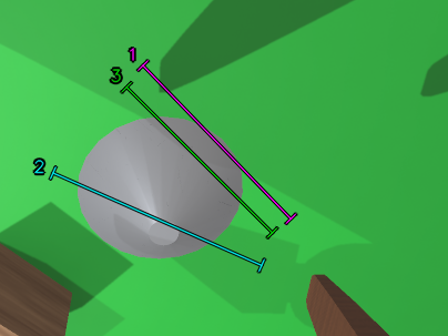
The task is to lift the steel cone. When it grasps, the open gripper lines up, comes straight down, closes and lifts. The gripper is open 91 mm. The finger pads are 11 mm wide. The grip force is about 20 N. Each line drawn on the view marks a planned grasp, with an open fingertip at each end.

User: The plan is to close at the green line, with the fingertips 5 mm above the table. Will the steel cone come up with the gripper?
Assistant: No.
